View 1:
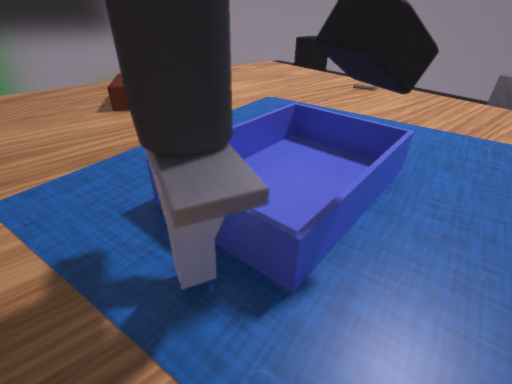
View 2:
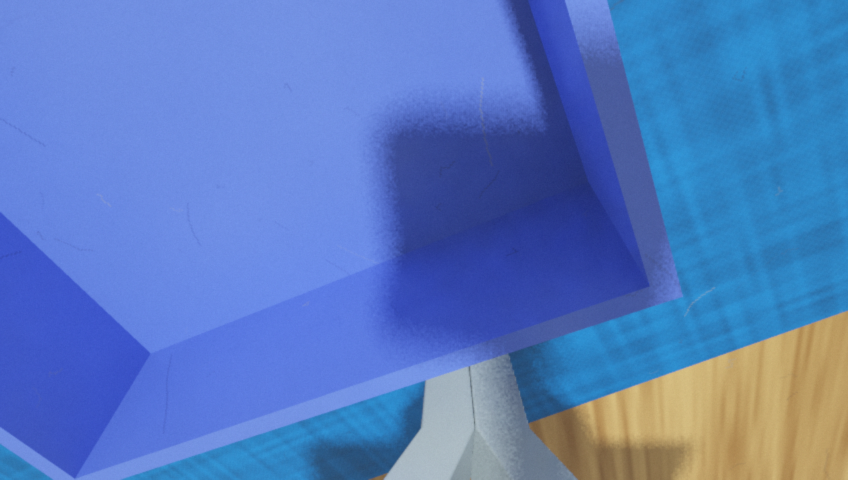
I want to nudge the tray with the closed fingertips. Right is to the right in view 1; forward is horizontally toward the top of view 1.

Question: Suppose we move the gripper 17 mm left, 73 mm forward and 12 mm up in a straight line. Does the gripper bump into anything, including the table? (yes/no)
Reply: yes
